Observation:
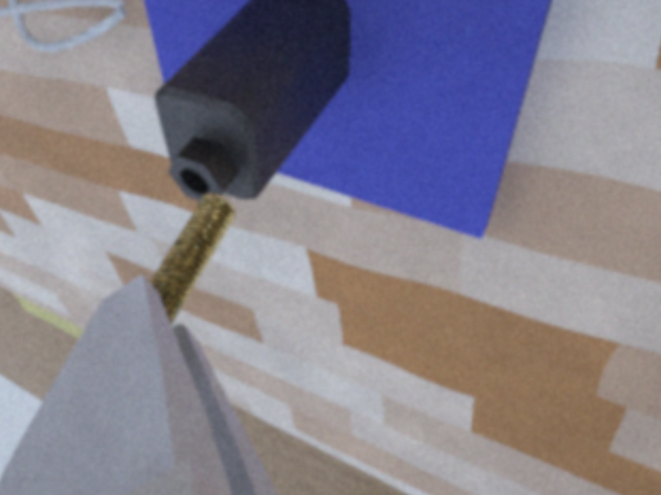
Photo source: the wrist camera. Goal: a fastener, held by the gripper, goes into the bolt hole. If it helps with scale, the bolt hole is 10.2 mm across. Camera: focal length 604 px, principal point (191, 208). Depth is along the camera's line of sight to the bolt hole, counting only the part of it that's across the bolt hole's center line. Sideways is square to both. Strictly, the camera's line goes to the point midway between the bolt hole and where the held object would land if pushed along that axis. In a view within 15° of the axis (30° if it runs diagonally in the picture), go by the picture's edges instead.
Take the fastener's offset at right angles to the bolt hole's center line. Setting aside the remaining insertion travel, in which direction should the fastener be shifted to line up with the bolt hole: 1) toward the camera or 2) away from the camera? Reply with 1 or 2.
2

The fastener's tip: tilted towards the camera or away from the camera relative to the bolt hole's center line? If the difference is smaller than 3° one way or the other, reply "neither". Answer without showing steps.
neither

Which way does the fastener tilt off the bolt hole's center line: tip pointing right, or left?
Left

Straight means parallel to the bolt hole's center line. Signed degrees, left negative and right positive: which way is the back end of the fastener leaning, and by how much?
+6°
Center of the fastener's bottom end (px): (219, 206)
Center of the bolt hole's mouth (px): (194, 181)
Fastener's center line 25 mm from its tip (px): (172, 283)
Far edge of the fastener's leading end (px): (213, 213)
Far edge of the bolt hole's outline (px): (188, 189)
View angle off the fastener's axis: 59°
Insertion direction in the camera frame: [0.55, -0.67, 0.50]
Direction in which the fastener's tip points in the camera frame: [0.47, -0.73, 0.49]
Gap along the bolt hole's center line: 11.8 mm
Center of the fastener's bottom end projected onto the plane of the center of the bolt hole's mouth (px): (243, 176)
